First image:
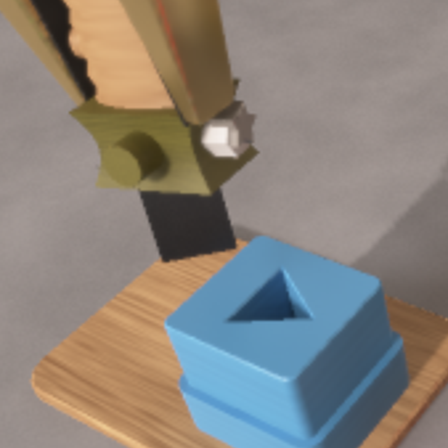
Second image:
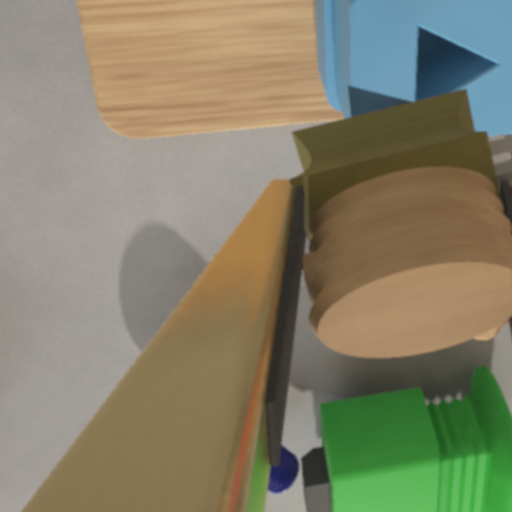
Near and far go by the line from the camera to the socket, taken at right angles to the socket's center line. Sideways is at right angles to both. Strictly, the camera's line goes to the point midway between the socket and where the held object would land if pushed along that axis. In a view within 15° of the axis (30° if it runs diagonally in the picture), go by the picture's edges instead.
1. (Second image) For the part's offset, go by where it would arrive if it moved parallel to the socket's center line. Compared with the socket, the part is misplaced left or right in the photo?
Left
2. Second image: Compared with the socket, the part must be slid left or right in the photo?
Right
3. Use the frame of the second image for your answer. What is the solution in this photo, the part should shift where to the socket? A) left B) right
B
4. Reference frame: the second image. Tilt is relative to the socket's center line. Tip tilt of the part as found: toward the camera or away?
As found, the tip is tilted 10.2° away from the camera.
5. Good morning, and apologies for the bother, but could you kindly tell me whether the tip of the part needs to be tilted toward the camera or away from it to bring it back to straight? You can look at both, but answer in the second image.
Toward
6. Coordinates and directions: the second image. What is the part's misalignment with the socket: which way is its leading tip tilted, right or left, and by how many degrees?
Right, 3.3 degrees
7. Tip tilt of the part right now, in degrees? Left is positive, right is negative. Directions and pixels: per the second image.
-3.3°
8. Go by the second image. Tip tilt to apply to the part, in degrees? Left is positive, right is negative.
+3.3°
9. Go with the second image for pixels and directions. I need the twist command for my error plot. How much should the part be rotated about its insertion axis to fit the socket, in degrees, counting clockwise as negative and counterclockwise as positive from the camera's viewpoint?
-12.6°
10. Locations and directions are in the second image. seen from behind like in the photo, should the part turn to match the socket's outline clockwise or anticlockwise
clockwise
